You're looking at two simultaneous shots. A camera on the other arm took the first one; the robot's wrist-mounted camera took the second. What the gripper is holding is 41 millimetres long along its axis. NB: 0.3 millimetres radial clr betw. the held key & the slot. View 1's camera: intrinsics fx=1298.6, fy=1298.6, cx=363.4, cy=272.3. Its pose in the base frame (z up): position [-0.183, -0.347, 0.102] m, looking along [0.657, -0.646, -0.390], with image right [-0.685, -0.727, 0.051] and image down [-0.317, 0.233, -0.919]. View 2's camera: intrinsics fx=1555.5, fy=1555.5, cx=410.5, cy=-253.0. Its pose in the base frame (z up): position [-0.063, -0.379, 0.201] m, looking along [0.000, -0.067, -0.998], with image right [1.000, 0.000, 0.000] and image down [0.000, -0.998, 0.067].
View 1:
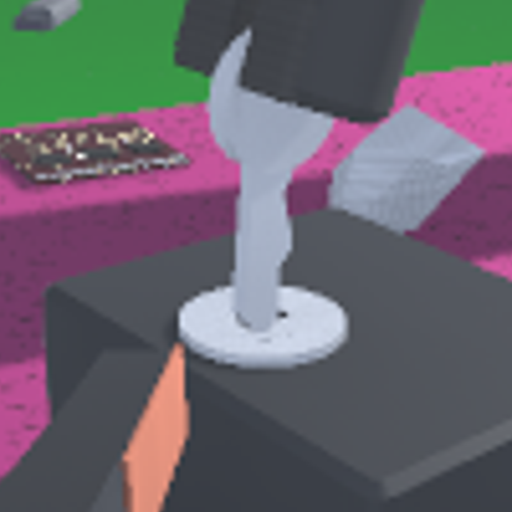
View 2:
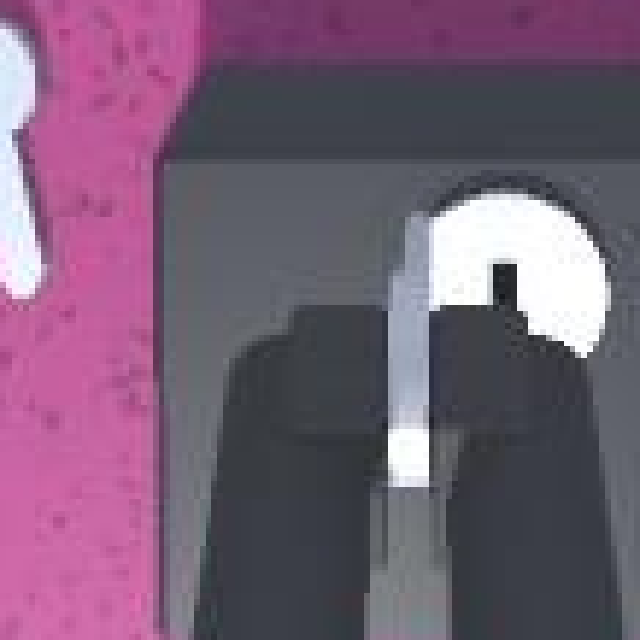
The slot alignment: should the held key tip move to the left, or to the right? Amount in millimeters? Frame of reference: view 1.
0.6 mm right
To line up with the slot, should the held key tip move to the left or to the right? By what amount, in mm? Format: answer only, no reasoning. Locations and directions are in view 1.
0.6 mm right
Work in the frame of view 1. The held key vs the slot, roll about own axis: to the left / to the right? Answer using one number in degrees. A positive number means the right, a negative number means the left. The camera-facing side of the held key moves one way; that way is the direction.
0
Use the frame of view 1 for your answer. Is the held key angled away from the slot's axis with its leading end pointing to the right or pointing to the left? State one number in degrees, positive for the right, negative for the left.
-3
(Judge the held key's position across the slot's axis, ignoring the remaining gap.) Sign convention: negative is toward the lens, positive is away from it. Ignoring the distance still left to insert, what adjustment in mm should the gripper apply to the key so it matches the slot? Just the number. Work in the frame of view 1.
13.4
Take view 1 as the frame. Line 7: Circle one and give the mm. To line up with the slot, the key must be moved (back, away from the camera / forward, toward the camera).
Back, away from the camera, 13.4 mm
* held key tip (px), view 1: (258, 328)
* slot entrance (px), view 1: (263, 318)
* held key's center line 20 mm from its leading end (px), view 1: (269, 186)
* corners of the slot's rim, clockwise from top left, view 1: (233, 322), (277, 307), (291, 315), (247, 329)
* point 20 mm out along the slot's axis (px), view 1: (266, 187)
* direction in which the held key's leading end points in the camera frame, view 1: [-0.10, 0.92, 0.39]
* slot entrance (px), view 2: (504, 295)
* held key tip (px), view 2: (420, 236)
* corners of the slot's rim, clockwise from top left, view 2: (491, 261), (518, 261), (517, 329), (490, 329)
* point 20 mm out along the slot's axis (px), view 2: (515, 375)
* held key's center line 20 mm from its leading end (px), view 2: (414, 319)
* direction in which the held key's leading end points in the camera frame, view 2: [0.03, -0.10, 0.99]
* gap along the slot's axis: 4.9 mm
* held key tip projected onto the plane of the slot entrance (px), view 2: (419, 220)
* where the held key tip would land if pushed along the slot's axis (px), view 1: (257, 360)
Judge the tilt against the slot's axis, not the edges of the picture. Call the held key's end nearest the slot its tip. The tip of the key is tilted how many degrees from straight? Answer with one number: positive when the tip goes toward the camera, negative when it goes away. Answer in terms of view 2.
+2°
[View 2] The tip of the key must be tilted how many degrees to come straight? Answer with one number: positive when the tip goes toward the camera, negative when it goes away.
-2°
